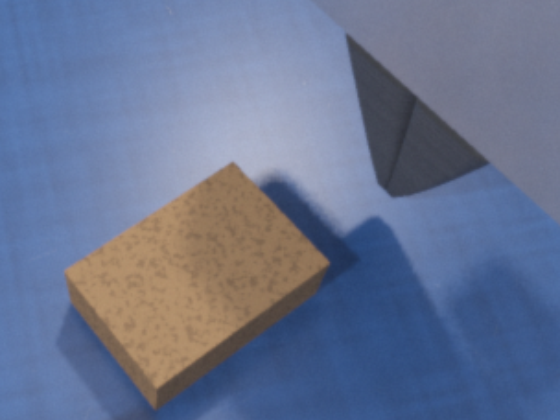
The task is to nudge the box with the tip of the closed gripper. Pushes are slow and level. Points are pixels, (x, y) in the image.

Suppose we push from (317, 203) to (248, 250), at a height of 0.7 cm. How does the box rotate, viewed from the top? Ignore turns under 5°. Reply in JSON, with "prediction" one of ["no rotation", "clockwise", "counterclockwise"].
{"prediction": "no rotation"}
